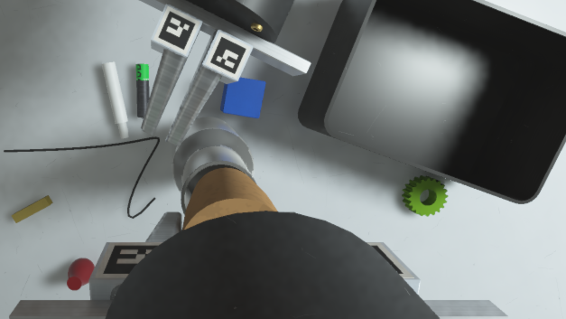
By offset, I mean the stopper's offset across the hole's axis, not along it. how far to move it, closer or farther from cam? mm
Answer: farther, 5 mm

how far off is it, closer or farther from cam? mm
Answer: closer, 5 mm

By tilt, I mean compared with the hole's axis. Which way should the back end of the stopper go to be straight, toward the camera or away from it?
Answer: Toward the camera, by 5°.

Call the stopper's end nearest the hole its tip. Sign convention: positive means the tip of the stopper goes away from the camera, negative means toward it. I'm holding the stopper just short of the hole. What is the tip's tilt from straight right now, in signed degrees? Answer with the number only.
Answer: -5

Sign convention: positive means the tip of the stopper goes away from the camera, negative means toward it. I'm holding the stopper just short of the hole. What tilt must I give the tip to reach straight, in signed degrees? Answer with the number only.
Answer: 5

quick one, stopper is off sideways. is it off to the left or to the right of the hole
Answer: to the right

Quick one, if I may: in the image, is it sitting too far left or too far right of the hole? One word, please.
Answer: right

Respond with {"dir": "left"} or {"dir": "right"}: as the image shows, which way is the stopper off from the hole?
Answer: {"dir": "right"}
